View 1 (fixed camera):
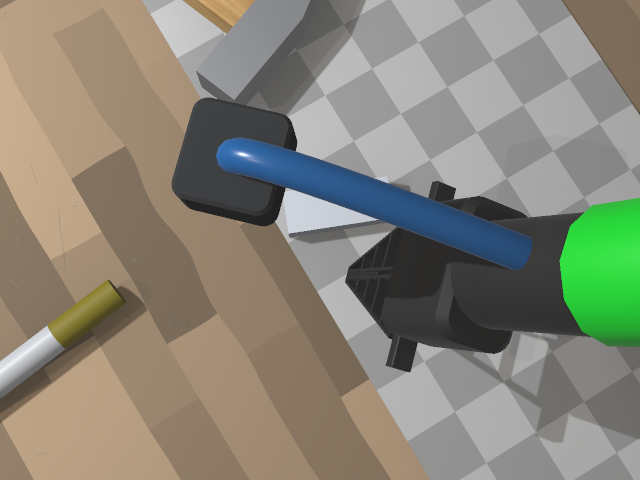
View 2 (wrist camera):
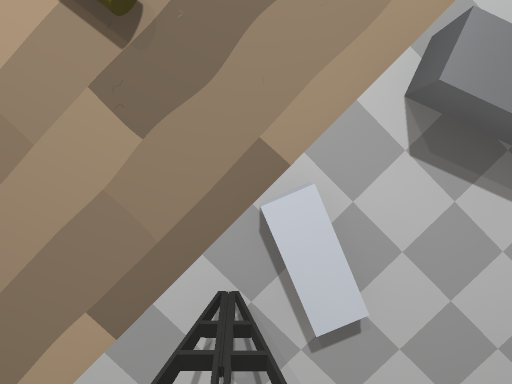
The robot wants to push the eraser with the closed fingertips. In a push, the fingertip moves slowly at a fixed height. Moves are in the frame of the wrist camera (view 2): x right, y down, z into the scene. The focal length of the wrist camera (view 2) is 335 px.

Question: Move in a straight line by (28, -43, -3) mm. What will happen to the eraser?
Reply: It slides, and turns clockwise by about 30° (seen from above).

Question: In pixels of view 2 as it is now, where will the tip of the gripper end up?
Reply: (295, 195)

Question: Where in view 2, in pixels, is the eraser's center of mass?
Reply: (312, 257)

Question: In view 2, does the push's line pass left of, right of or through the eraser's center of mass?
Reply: Left of it
